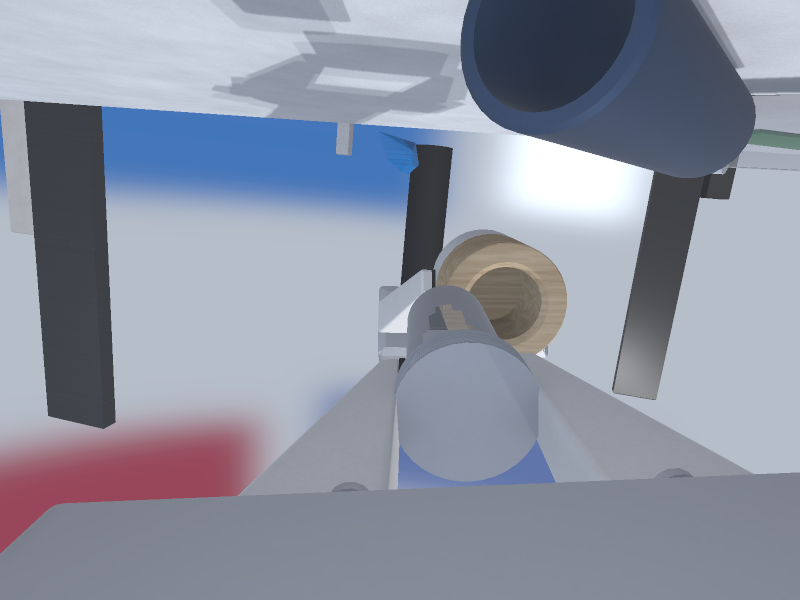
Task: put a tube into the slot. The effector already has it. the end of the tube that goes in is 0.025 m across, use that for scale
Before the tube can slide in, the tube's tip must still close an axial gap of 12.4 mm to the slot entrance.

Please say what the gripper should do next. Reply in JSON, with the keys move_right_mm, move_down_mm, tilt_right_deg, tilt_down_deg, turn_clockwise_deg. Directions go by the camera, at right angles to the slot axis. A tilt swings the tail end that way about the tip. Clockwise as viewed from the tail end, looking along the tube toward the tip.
{"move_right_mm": 21.7, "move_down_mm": -2.6, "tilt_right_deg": 2, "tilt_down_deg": -1, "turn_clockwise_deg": 0}
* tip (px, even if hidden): (446, 322)
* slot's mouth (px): (505, 305)
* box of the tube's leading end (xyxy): [411, 288, 480, 355]
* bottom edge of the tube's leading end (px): (445, 355)
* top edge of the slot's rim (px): (507, 267)
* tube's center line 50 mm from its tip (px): (460, 383)
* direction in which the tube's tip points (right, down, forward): [0.00, -0.25, 0.97]
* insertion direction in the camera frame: [-0.03, -0.23, 0.97]
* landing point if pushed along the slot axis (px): (442, 313)
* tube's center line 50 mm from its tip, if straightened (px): (468, 380)
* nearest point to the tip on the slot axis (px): (513, 314)
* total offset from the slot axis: 21.8 mm
